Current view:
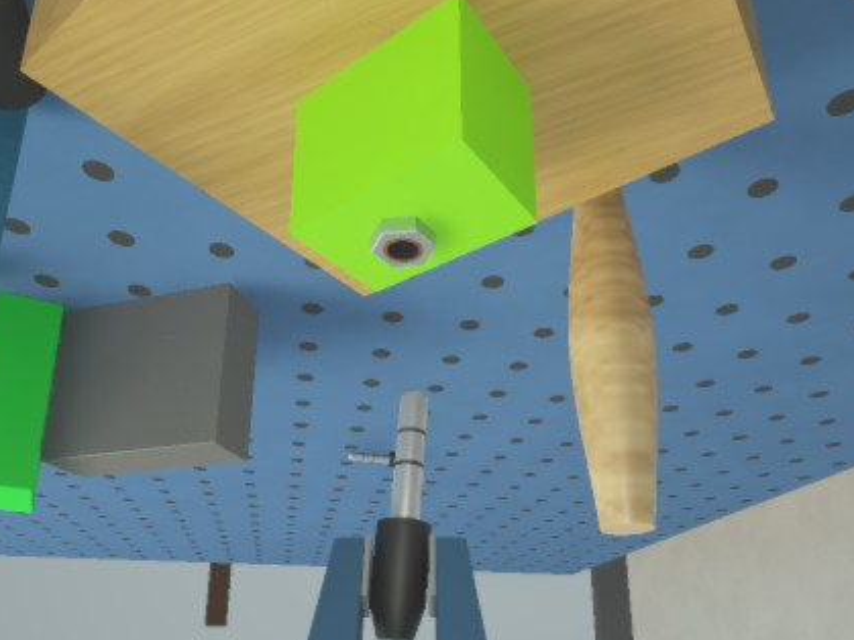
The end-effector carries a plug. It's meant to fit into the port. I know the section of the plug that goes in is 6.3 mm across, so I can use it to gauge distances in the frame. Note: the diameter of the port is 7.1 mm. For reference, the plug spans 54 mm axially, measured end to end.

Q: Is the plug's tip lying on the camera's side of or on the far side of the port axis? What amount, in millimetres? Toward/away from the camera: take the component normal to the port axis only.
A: 14.0 mm to the far side
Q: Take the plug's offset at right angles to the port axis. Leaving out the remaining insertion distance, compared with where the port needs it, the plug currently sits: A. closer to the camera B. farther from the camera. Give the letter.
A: B
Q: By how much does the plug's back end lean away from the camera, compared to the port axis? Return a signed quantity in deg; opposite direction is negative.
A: -1
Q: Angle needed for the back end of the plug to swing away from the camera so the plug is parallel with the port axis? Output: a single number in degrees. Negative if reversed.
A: 1
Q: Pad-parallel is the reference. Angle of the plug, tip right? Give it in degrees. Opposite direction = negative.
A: 4
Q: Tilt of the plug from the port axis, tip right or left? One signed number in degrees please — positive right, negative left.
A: 4
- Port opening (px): [403, 250]
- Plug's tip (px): [414, 395]
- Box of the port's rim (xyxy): [386, 240, 419, 260]
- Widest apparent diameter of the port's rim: 32 px
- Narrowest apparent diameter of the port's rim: 20 px
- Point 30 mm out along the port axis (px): [401, 376]
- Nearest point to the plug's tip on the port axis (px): [401, 367]
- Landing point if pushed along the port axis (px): [415, 286]
